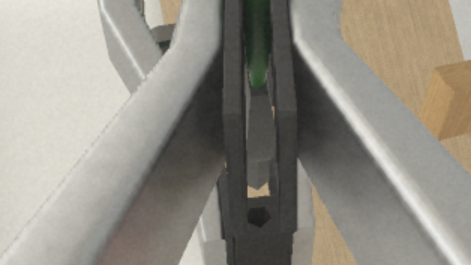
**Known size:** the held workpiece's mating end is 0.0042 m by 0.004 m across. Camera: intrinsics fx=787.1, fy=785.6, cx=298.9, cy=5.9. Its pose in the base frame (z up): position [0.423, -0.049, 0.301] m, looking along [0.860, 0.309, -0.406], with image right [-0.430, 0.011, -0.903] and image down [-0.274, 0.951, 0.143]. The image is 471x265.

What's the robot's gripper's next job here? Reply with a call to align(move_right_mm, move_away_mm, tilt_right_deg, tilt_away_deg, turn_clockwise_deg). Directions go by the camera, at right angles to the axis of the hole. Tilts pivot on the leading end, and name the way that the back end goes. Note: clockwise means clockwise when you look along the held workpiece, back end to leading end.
align(0.2, 1.0, -1, 8, 0)

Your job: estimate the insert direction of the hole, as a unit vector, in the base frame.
[0.35, 0.93, -0.14]

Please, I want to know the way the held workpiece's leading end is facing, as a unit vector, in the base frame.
[0.47, 0.87, -0.17]

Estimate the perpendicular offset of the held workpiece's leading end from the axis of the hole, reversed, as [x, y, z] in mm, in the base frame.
[0.8, -0.4, -0.6]

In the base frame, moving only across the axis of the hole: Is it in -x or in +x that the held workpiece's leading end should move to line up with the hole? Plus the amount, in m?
+x, 0.0008 m
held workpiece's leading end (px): [256, 179]
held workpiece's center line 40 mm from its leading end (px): [255, 23]
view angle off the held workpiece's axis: 30°
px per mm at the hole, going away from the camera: 4.7
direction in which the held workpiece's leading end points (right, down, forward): [-0.04, 0.68, 0.74]

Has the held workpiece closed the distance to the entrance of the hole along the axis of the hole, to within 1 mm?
no
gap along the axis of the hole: 0.0120 m
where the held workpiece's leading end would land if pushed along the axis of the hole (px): [257, 221]
